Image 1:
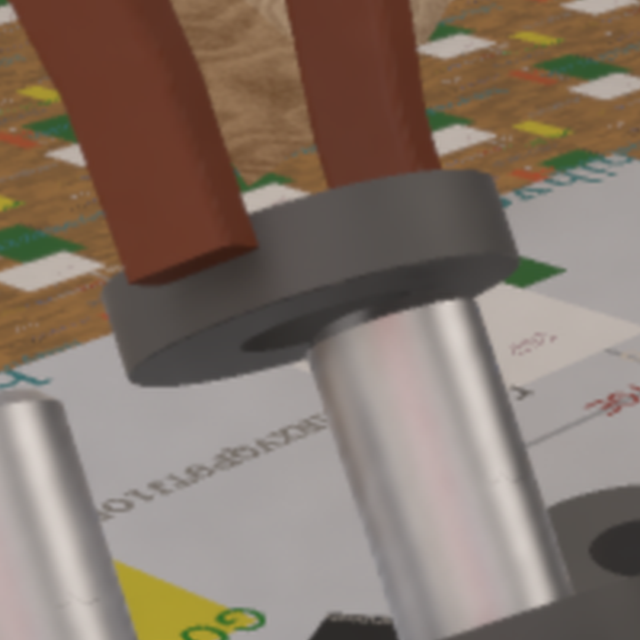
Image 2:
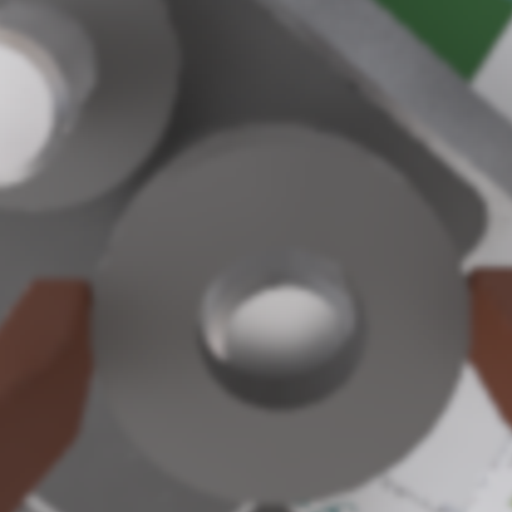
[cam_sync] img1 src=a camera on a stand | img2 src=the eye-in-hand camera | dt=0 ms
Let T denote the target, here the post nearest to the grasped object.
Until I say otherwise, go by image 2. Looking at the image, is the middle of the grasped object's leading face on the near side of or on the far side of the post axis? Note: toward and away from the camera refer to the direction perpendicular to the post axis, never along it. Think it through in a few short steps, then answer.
Image 2: leading end at [277, 302], post at [285, 348]
Image 1: leading end at [329, 322], post at [387, 313]
Let g be the gap along the axis, d the offset away from image 2's camera, and s the offset to the right in image 2
s ≈ 0.1 mm
In image 2 it looks -6.2 mm out along the axis: 0.36 g + 0.93 d = -6.2
In image 1 it looks 1.1 mm out along the axis: 0.99 g + 0.04 d - 0.15 s = 1.1
Solving: g = 1.4 mm, d = -7.2 mm
=> Near side
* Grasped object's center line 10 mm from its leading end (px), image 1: [303, 245]
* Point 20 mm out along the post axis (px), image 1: [336, 160]
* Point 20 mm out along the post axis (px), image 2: [296, 407]
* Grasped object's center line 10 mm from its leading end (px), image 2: [282, 328]
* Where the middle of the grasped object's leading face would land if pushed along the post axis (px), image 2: [277, 299]
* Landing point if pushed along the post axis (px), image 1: [332, 332]
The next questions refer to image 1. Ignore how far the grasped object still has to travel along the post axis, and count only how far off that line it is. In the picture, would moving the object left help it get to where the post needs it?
No
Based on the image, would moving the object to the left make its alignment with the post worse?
Yes
